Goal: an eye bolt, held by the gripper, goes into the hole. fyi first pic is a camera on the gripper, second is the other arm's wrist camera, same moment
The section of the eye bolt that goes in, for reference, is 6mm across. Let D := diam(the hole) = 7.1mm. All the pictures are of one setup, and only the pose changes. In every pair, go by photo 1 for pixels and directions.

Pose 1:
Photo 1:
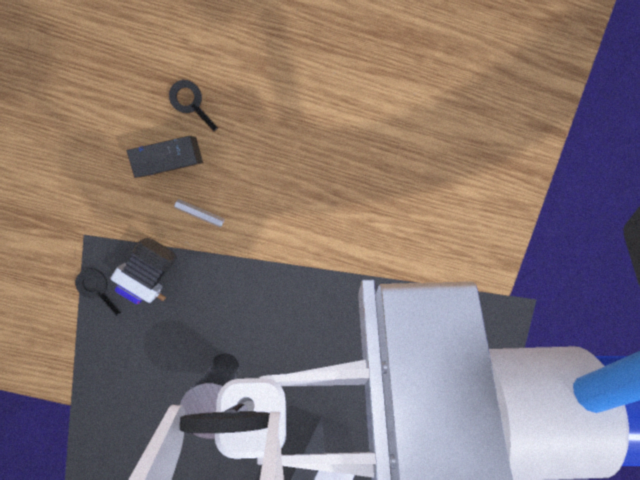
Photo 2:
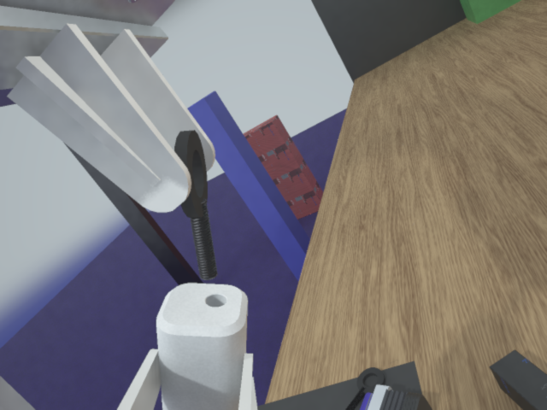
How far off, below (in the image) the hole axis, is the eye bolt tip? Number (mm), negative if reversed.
2.5

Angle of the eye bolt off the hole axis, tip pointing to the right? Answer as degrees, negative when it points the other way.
1

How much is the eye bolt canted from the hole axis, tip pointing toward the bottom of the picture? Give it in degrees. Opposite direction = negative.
-8
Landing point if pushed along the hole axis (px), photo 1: (242, 413)
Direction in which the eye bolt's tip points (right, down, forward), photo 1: [-0.04, 0.29, 0.96]

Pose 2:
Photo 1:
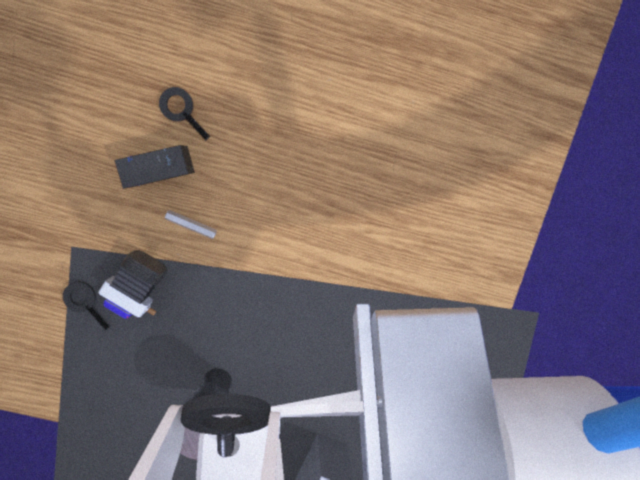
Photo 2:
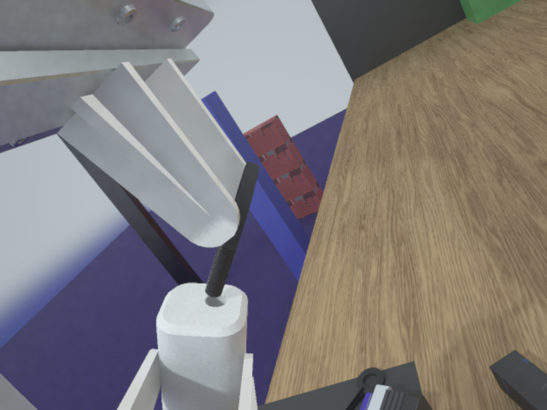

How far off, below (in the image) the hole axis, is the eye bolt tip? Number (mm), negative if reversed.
1.1

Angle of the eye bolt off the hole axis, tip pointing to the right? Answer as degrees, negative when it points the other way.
-6

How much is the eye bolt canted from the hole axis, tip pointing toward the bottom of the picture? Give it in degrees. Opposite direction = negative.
15
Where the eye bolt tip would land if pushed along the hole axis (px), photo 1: (226, 448)
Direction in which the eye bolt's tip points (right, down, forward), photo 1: [-0.16, 0.63, 0.76]
